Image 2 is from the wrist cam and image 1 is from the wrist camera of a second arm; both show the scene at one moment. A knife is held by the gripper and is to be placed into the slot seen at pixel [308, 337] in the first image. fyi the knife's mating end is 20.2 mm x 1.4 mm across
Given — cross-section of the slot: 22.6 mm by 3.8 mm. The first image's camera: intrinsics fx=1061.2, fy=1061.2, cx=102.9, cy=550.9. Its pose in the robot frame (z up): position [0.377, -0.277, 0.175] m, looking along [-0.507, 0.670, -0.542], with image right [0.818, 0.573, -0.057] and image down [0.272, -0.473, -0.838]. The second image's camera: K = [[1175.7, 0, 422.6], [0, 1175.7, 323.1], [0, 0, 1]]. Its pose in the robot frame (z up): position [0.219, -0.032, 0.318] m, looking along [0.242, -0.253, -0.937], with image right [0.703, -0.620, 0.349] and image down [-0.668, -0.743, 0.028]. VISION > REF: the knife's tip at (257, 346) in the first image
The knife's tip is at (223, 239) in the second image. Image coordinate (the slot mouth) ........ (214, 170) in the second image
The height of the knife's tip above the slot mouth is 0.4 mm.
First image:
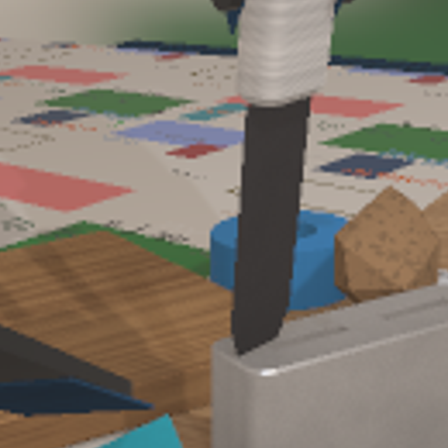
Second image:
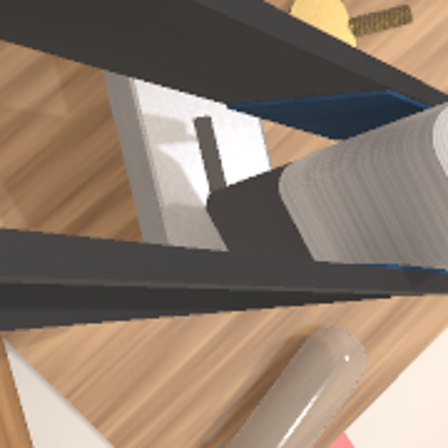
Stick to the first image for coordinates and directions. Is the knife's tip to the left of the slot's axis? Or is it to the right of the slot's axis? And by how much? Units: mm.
12 mm left
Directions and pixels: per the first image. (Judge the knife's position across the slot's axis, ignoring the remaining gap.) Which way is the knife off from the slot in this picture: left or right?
left
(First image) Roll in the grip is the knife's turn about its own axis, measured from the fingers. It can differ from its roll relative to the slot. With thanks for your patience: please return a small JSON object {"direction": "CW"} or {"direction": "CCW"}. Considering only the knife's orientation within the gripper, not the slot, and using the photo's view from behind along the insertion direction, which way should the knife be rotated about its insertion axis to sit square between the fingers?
{"direction": "CW"}
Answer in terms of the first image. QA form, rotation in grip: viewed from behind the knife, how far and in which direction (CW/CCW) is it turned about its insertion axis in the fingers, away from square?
30° CCW
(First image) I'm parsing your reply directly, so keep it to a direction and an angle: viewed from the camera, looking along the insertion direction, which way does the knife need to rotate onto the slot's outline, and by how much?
clockwise 16°
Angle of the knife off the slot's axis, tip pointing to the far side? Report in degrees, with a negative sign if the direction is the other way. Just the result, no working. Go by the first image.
5
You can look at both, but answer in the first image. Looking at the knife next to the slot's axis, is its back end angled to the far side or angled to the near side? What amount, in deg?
5° to the near side
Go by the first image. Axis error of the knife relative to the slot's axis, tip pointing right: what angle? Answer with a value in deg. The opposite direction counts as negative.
-4
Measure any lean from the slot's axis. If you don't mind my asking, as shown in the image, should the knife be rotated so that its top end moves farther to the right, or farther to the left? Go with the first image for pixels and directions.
Its top end should move 4° farther to the left.
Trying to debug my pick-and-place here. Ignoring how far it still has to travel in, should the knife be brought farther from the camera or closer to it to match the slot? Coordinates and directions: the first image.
Farther
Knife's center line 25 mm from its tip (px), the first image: (266, 249)
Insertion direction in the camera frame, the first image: [0.06, 0.84, 0.54]
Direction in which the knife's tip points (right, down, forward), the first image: [0.01, 0.79, 0.61]
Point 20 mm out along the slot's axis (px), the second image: (233, 160)
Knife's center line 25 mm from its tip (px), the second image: (261, 230)
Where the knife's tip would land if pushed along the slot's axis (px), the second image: (223, 239)
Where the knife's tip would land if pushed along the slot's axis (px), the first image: (257, 348)
